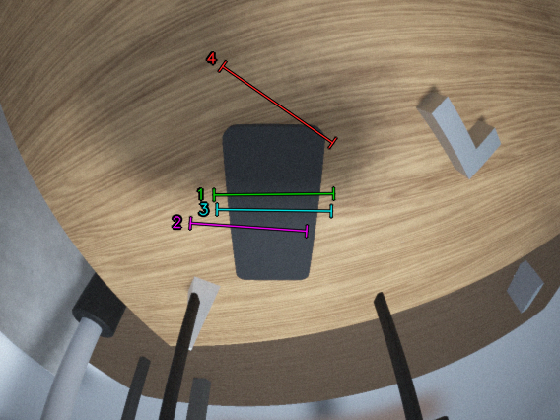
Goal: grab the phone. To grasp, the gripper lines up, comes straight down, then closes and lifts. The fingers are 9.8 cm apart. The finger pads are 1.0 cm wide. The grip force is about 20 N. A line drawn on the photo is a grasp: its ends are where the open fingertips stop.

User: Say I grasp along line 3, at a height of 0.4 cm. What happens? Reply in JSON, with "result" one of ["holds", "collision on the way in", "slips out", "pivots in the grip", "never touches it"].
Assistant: {"result": "holds"}
